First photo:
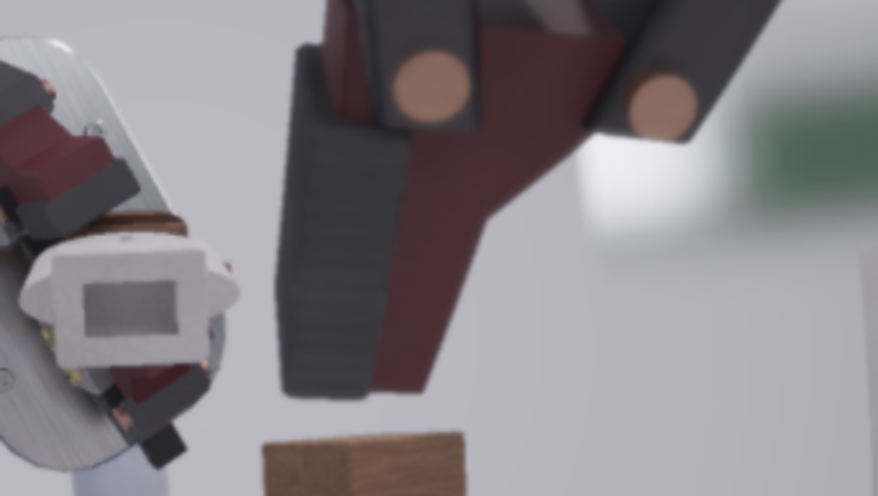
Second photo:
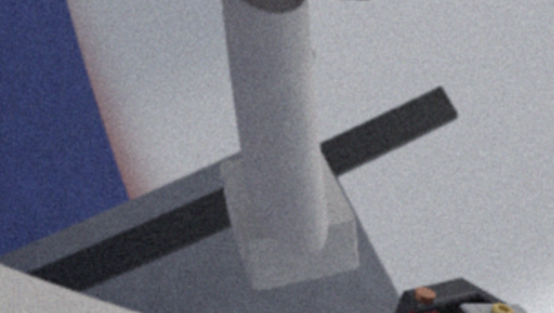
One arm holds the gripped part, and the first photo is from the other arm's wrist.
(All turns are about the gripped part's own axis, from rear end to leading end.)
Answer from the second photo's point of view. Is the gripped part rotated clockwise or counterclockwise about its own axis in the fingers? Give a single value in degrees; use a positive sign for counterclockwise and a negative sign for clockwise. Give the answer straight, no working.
+27
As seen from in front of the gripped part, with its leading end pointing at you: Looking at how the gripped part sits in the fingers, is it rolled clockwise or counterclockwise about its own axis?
clockwise
